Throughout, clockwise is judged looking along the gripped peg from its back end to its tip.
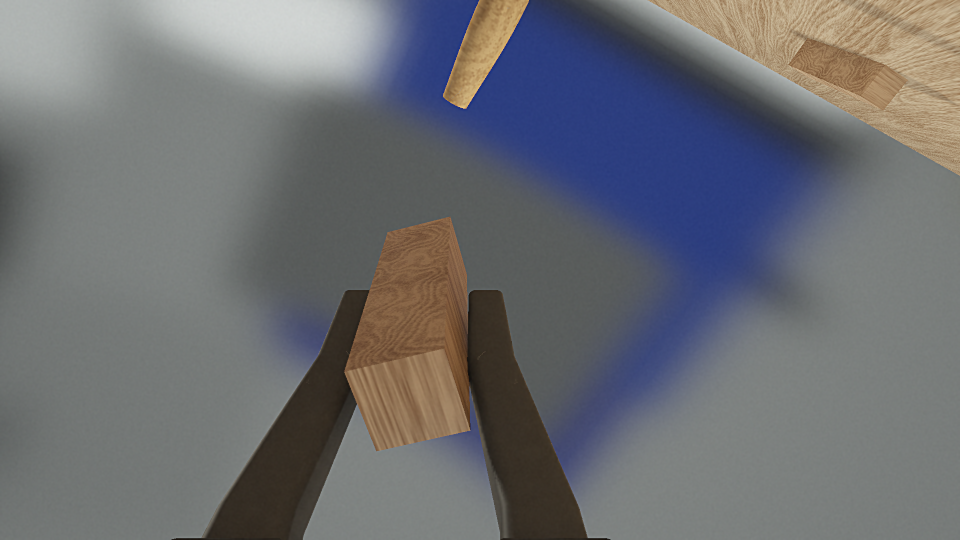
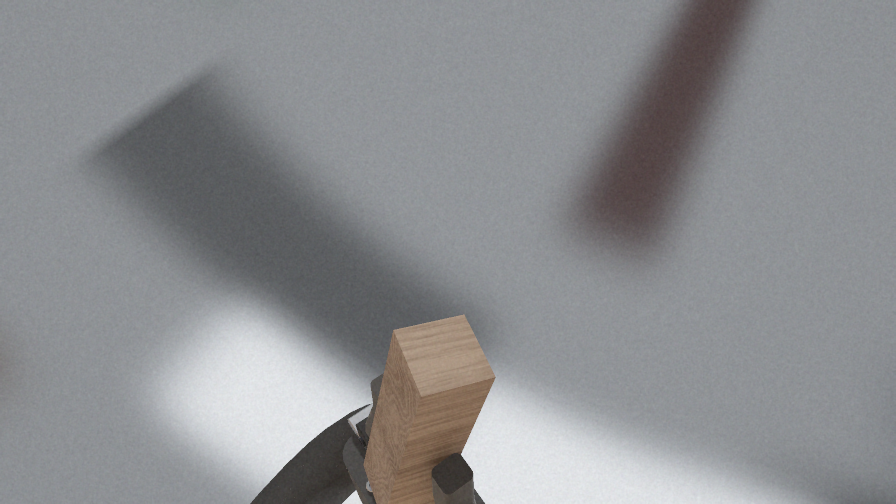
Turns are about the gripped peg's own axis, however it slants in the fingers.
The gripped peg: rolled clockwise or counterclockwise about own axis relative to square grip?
counterclockwise
